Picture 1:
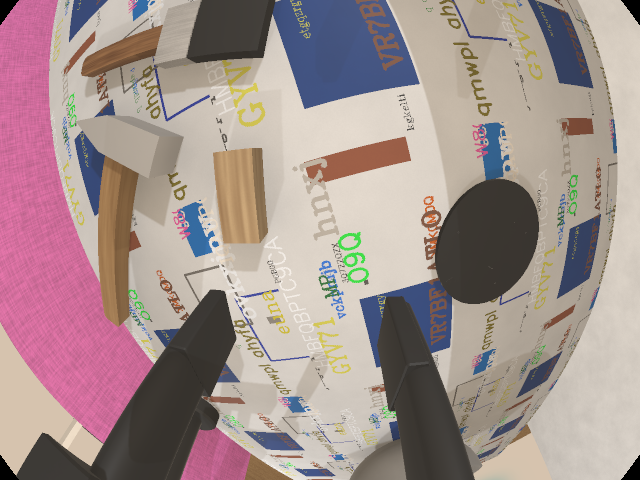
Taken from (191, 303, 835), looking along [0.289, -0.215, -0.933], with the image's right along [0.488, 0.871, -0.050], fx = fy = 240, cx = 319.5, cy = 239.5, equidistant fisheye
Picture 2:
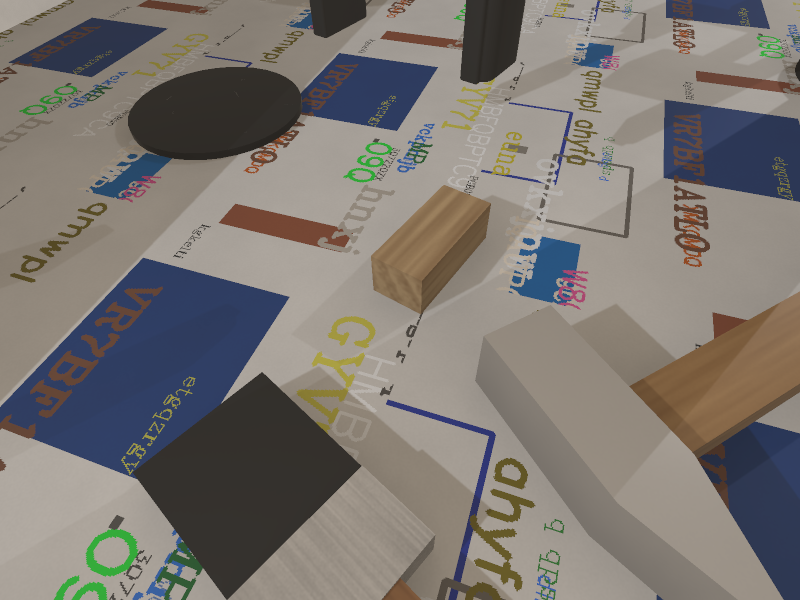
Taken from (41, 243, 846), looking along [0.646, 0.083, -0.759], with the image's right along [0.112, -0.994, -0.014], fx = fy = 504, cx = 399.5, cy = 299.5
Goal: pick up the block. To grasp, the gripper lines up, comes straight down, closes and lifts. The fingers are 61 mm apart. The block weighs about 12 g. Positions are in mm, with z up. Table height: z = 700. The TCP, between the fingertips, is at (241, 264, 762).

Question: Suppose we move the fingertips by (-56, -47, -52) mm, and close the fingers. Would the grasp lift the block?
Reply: No

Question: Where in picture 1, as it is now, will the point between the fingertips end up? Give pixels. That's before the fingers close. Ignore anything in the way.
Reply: (200, 221)

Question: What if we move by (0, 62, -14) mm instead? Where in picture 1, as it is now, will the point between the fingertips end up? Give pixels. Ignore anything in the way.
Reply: (438, 240)
